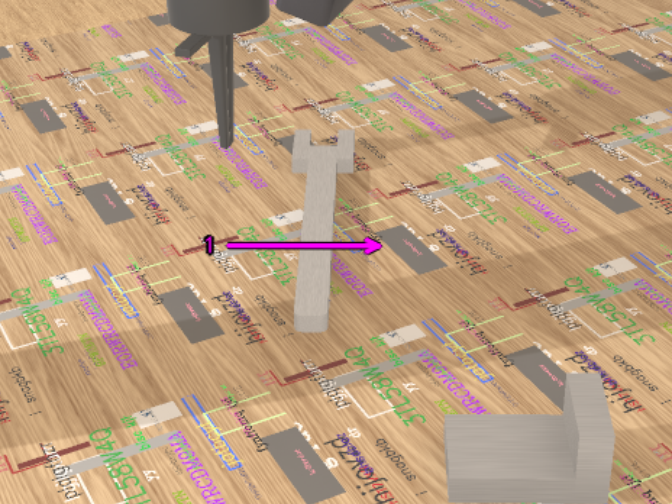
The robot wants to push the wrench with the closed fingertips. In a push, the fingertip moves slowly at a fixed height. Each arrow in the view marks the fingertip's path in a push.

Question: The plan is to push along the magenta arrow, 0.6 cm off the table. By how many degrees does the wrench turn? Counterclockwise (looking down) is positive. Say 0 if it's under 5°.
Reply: 26
